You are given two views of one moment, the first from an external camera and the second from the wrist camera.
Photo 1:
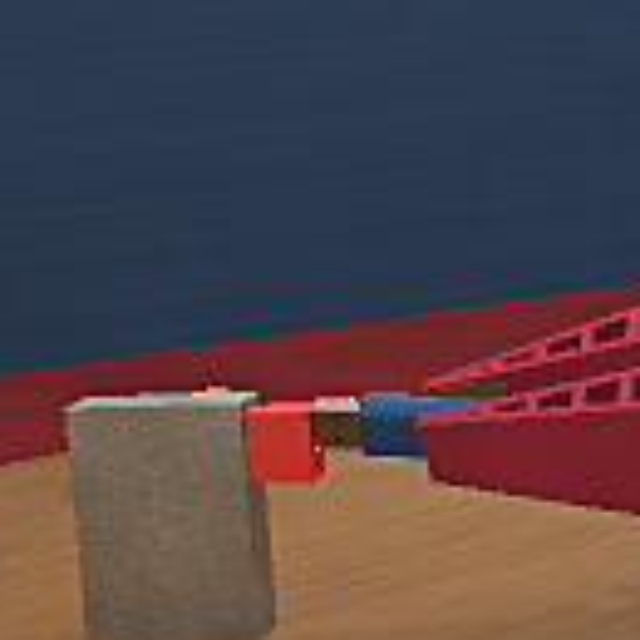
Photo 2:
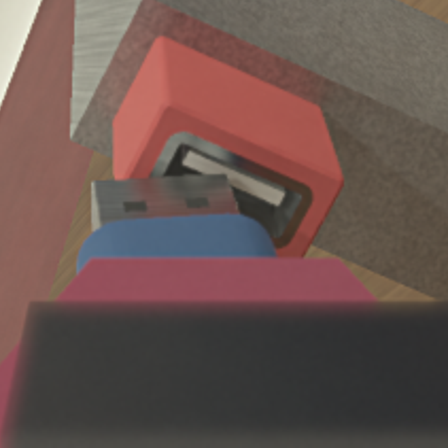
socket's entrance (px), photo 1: (318, 443)
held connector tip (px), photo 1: (315, 423)
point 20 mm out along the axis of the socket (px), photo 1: (396, 441)
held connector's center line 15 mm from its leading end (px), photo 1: (375, 425)
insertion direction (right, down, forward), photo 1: [-0.99, 0.03, 0.10]
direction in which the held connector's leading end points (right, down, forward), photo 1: [-1.00, -0.03, 0.06]
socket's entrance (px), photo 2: (230, 191)
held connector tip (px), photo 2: (159, 199)
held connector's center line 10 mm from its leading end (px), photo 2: (172, 252)
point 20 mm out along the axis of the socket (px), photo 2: (249, 303)
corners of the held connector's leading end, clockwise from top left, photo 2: (90, 179), (226, 172), (226, 218), (91, 226)
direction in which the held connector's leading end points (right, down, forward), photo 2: [-0.13, -0.26, 0.96]
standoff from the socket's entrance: 1 mm
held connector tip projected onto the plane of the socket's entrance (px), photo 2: (159, 196)
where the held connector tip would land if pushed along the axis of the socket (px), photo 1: (313, 423)
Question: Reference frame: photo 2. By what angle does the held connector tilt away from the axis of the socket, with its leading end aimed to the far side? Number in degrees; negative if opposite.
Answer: -1
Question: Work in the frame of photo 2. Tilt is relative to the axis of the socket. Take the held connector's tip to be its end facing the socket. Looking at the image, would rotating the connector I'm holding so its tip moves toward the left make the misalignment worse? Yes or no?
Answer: Yes
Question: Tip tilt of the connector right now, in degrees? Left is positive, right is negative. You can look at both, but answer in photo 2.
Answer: +4°
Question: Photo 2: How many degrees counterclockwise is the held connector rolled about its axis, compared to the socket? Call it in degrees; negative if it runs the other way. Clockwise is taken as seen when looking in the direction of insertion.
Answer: 27
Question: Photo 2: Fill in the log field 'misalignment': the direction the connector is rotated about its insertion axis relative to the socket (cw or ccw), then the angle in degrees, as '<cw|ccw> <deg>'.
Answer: ccw 27
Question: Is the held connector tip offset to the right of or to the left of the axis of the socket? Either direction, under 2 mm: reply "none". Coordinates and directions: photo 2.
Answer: left
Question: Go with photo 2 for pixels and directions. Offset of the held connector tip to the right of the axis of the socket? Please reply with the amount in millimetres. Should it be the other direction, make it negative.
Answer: -6
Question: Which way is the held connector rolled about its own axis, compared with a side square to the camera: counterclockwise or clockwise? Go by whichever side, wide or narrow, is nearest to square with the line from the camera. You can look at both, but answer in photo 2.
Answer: clockwise
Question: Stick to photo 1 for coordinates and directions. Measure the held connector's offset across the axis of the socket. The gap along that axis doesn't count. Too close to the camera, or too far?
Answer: Too close.
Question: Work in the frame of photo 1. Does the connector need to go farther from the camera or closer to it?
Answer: Farther from the camera, by 4 mm.
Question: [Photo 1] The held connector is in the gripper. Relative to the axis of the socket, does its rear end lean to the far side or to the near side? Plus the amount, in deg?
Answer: 2° to the far side
